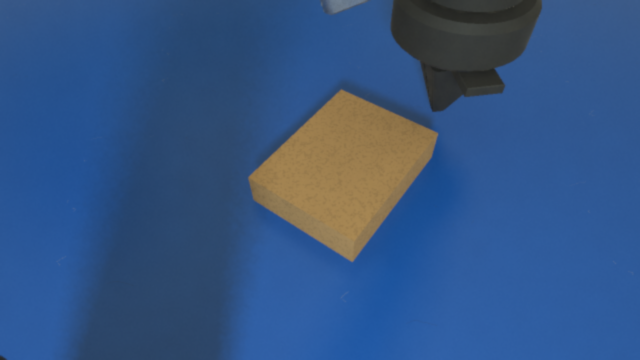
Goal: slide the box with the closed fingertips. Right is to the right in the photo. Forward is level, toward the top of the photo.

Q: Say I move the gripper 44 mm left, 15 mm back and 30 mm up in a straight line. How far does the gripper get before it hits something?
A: All the way
